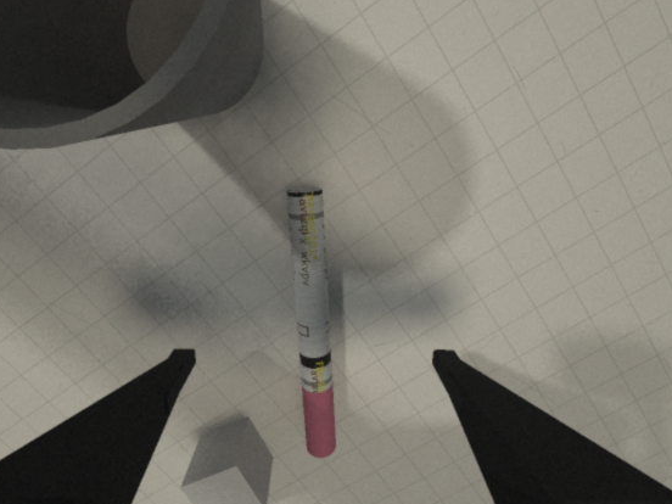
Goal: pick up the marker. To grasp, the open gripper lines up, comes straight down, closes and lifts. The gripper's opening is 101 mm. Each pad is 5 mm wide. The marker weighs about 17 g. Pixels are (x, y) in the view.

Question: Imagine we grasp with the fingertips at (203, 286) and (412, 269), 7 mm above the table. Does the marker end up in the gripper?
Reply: Yes
